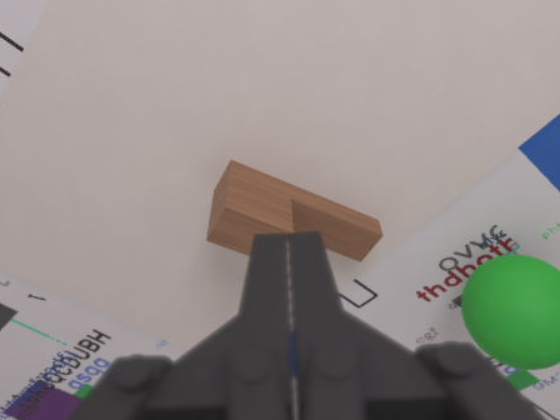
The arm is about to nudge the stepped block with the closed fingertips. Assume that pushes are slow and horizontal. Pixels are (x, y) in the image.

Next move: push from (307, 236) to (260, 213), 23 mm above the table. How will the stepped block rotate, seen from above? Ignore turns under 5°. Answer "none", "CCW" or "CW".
none

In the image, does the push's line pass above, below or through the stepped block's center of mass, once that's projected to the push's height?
Through it

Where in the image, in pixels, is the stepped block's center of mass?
(279, 215)

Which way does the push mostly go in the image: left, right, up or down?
left
